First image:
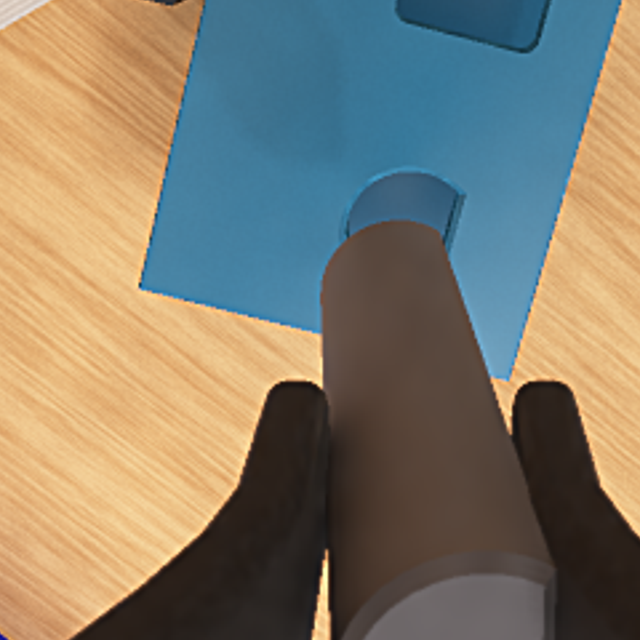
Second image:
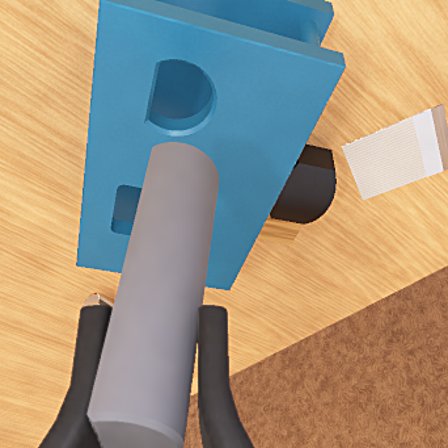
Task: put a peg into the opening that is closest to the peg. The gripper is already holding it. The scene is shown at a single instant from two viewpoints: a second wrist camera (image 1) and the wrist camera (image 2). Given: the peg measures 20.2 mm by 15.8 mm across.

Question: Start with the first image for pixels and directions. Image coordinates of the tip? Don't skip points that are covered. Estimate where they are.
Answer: (395,288)
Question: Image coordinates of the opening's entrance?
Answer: (409,235)
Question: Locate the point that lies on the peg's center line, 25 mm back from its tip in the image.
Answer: (413,378)
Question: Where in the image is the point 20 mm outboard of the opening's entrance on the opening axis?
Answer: (407,279)
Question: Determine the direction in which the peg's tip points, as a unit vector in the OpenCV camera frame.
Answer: [-0.11, -0.21, 0.97]
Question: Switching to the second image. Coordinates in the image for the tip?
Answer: (178,175)
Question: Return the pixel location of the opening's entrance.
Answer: (175,100)
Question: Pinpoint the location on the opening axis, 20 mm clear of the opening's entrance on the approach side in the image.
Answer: (173,151)
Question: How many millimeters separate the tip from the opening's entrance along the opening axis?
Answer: 27.0 mm
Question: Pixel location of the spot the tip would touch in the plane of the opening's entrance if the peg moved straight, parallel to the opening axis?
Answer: (180,104)
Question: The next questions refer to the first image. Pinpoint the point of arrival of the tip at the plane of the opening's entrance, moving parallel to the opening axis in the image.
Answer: (400,227)
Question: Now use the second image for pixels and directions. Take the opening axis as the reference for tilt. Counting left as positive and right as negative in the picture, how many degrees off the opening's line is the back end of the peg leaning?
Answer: 6°
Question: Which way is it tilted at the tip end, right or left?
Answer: right
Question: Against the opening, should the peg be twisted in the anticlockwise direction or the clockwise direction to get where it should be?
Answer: clockwise
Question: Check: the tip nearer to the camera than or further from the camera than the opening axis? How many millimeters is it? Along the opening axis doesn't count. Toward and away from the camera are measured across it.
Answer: Further, 1.2 mm
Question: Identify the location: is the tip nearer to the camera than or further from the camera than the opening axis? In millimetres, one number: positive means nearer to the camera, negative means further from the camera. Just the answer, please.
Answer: -1.2
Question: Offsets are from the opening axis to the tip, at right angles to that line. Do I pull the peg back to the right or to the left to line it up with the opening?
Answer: left
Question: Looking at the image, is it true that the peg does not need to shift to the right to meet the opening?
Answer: Yes
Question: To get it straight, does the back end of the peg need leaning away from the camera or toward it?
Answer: Away from the camera
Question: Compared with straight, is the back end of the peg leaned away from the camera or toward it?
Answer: Toward the camera
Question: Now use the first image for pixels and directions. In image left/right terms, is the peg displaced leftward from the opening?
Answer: Yes
